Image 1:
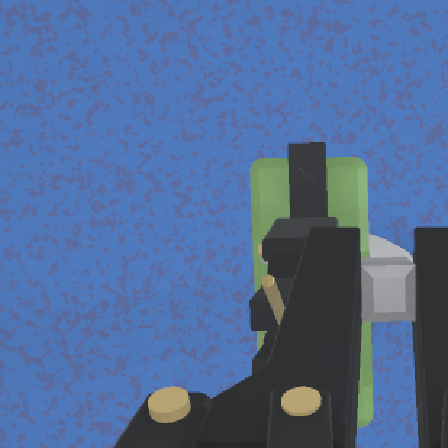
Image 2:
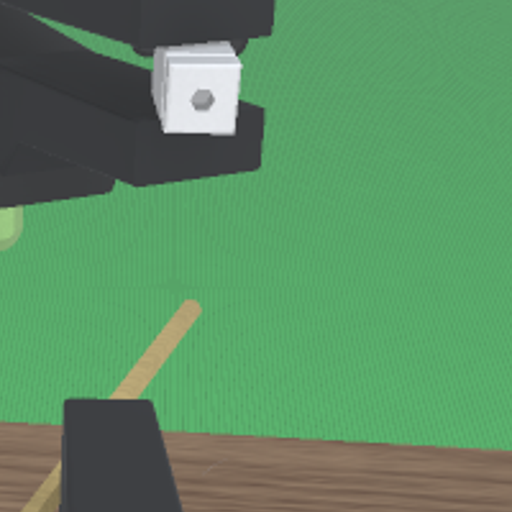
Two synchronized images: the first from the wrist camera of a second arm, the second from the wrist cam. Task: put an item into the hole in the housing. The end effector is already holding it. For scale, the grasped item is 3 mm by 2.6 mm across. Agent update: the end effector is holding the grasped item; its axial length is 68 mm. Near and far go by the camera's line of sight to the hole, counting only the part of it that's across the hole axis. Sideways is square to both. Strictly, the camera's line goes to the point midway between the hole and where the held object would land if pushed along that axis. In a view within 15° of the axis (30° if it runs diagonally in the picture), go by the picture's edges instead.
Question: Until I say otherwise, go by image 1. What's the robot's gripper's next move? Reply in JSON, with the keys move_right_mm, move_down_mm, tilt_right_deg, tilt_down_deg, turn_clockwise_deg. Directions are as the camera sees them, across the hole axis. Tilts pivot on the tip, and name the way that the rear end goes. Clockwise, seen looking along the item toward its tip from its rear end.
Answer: {"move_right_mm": 24.1, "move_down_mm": -1.1, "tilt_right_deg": 1, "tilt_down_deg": -22, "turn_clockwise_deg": 0}
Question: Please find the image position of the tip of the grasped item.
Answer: [268, 280]
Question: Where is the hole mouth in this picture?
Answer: [383, 280]
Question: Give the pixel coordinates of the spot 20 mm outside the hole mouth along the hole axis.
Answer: [380, 272]
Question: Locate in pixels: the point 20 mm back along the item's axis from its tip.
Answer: [277, 304]
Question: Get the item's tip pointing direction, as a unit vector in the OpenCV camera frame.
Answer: [0.05, -0.29, -0.96]
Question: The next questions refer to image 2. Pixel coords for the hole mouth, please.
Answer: [202, 100]
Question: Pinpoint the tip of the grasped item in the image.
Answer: [191, 308]
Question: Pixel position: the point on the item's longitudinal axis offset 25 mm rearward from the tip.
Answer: [130, 388]
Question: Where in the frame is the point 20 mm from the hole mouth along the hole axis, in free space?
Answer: [221, 144]
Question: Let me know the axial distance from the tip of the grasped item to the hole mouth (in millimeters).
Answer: 12.1 mm
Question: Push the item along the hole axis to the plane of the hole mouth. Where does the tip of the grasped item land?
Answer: [182, 274]
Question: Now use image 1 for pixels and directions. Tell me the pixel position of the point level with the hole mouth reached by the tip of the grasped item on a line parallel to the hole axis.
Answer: [260, 286]
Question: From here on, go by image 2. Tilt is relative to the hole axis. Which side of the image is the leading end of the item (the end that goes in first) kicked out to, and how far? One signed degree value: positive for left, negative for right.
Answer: -21°
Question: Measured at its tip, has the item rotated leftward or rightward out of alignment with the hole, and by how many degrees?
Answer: Rightward, 21°
